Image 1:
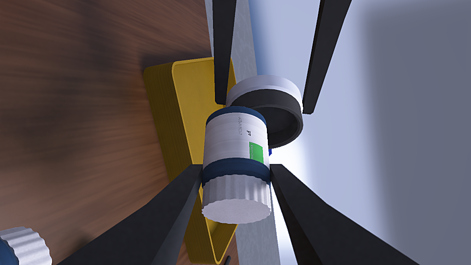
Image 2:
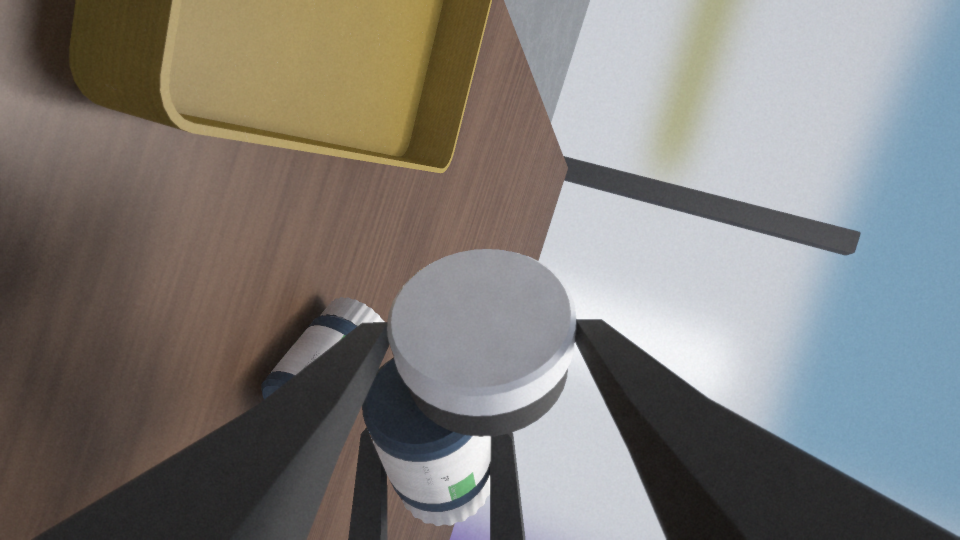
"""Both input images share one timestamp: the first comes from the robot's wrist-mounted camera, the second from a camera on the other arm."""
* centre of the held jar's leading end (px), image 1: [235, 123]
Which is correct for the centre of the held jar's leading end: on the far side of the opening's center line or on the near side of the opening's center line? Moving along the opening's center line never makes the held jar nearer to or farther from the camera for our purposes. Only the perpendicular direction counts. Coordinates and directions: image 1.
near side
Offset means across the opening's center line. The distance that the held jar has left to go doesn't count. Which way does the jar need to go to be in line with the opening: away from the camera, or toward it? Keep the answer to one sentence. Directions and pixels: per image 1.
It needs to go away from the camera.
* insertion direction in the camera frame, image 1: [0.00, -0.81, 0.59]
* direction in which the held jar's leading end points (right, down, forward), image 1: [0.00, -0.81, 0.58]
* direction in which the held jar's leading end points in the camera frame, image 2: [-0.08, -0.69, -0.72]
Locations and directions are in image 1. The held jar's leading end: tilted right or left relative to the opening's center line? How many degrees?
left, 0.1 degrees
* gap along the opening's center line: 2.2 mm
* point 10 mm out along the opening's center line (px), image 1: [266, 142]
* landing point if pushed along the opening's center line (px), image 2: [420, 389]
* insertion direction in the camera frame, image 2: [-0.08, -0.70, -0.71]
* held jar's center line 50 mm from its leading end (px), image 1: [236, 202]
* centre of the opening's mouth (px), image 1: [265, 129]
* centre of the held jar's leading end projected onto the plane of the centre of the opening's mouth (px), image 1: [235, 120]
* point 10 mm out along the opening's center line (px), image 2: [489, 383]
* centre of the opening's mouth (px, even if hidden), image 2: [486, 364]
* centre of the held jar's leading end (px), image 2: [421, 393]
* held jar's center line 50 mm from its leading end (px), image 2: [443, 471]
